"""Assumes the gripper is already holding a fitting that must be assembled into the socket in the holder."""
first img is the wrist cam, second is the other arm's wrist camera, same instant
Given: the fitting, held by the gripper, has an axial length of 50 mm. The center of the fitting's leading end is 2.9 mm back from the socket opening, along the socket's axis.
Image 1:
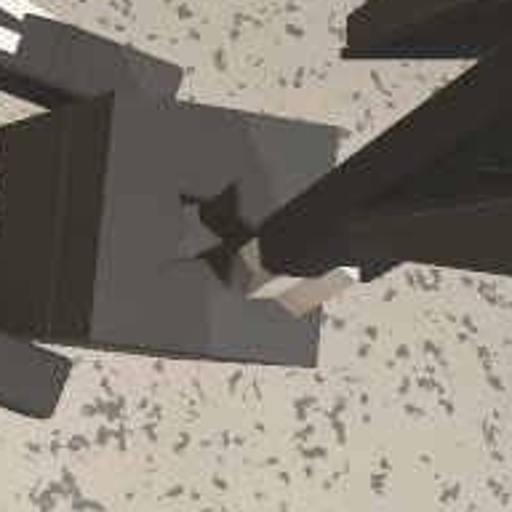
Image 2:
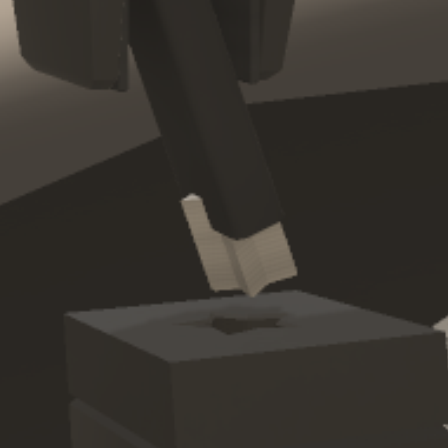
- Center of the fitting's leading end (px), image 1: (276, 277)
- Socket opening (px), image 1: (217, 230)
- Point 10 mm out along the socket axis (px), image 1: (293, 222)
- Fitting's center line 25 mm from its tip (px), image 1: (467, 153)
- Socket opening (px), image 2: (240, 321)
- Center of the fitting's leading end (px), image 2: (256, 276)
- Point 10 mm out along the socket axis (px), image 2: (231, 205)
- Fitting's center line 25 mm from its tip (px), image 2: (169, 25)
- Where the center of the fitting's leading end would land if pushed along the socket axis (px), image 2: (259, 309)
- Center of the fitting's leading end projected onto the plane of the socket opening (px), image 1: (255, 278)
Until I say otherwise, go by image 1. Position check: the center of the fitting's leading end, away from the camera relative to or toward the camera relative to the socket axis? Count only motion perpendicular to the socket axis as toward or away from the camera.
Away
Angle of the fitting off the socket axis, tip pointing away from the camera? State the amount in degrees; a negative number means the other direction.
5
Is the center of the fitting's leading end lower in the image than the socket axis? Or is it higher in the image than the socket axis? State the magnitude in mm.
Lower, 4.9 mm
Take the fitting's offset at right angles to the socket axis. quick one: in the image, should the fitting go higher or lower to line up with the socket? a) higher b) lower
a
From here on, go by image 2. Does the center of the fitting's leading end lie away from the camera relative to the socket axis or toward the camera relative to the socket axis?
Away
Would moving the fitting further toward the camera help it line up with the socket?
Yes
